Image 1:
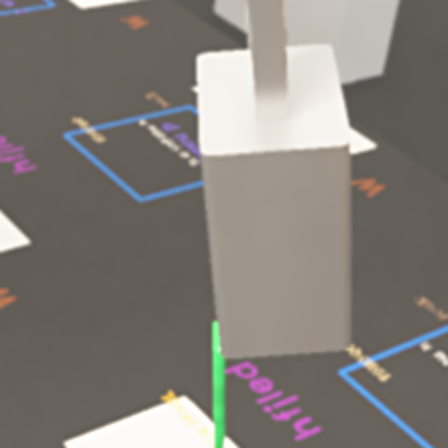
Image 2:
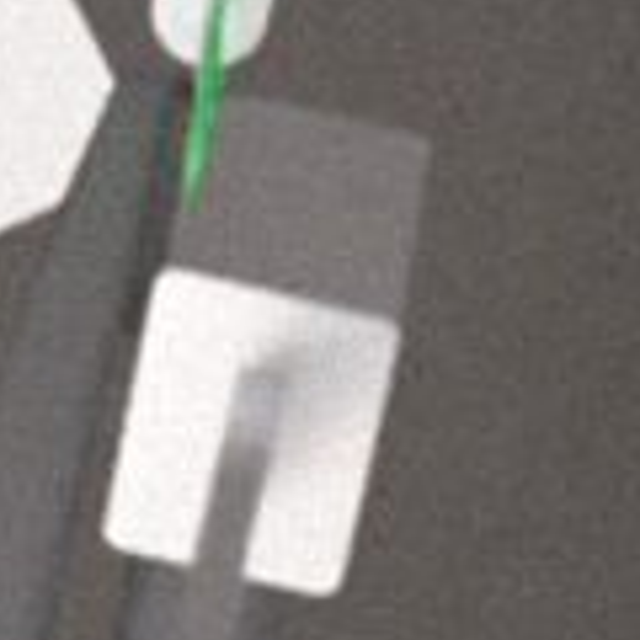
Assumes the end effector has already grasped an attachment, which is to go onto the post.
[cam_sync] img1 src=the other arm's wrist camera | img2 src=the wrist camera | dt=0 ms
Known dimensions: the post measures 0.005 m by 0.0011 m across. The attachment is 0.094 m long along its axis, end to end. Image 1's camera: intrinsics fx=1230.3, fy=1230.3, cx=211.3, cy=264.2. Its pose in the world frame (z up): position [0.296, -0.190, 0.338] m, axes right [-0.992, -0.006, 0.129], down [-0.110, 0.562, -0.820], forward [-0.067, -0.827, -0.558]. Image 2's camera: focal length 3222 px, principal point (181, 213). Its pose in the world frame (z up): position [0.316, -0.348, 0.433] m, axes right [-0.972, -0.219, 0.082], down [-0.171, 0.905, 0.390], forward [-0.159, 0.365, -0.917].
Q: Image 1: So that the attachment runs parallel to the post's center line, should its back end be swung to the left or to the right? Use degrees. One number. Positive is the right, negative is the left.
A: 4
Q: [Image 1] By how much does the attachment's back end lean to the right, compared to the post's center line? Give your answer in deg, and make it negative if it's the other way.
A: -4
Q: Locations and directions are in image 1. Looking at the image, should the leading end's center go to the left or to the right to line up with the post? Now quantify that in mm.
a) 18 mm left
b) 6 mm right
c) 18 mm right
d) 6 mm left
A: d
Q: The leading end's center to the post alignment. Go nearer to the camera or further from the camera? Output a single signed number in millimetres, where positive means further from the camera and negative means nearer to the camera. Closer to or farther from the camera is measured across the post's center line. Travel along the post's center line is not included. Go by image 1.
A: 0
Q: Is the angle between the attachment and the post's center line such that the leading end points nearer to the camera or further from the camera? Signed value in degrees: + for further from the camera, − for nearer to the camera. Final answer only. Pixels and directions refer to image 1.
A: 8
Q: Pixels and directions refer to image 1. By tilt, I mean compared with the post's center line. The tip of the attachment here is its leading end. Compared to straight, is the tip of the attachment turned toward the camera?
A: No
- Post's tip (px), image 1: (219, 333)
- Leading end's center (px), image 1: (280, 299)
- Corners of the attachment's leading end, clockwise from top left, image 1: (215, 251), (334, 242), (352, 352), (220, 361)
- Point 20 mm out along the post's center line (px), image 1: (220, 144)
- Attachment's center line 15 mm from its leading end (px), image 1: (273, 168)
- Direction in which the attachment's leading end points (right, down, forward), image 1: [0.07, 0.77, 0.64]
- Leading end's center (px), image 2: (297, 237)
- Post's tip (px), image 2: (196, 196)
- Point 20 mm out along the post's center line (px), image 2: (185, 321)
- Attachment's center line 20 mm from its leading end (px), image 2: (254, 414)
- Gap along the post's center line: 4 mm
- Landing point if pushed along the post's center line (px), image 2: (297, 215)
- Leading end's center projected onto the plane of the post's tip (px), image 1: (279, 332)
